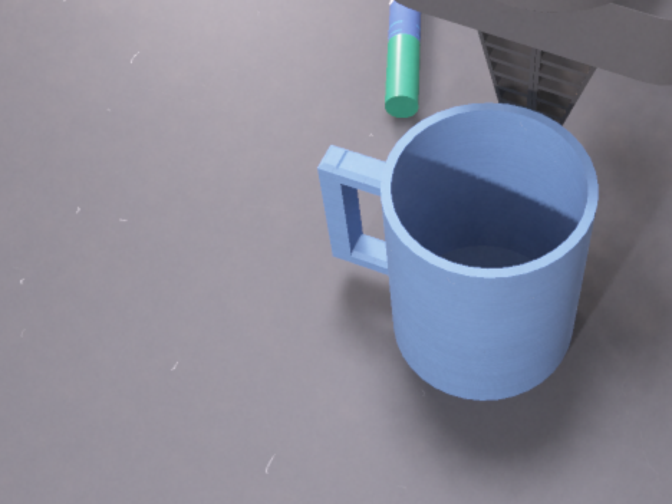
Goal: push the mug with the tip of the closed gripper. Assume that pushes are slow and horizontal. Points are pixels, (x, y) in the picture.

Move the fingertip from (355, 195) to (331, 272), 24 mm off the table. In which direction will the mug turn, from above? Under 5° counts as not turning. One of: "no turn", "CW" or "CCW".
CCW
